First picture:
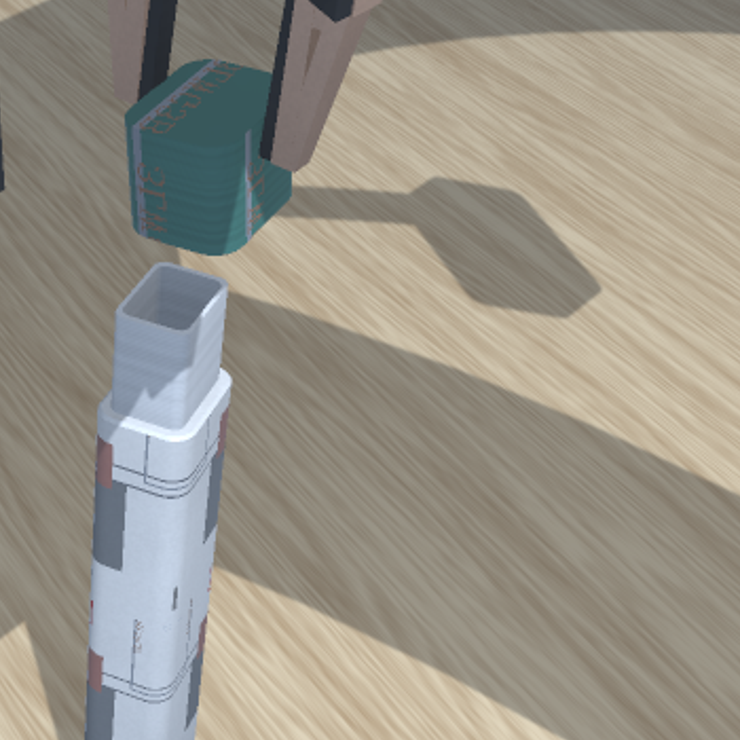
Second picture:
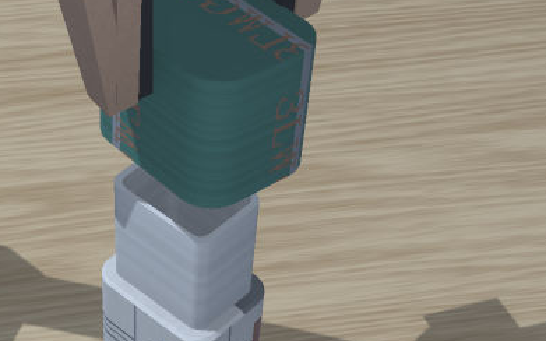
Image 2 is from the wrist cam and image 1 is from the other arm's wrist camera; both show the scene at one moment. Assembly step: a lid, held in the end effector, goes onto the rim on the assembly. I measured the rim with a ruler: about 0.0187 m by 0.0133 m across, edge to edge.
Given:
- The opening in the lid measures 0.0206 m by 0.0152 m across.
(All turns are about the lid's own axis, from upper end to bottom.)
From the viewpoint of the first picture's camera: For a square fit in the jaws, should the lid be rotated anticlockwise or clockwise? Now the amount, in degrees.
clockwise, 3°
